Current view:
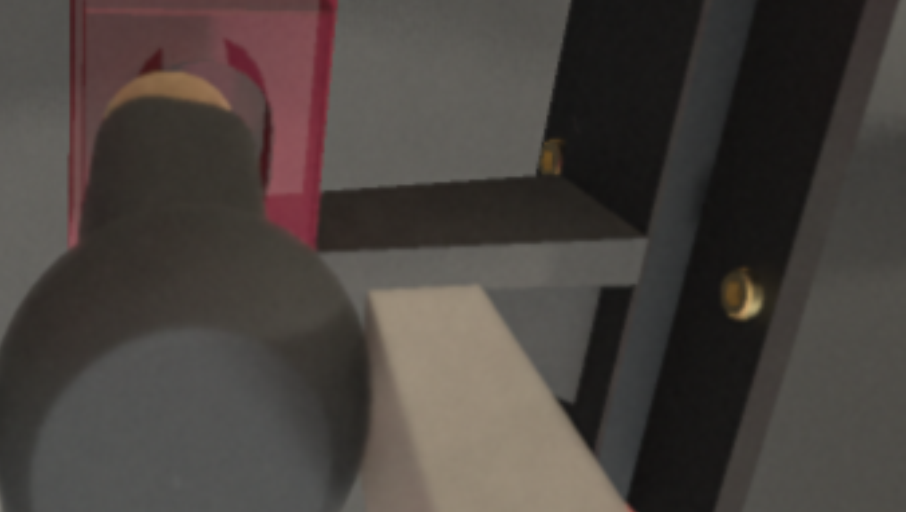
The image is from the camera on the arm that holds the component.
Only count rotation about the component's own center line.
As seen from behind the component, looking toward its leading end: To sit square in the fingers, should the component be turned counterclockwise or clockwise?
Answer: Counterclockwise
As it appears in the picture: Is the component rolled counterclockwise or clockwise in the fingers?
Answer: Clockwise
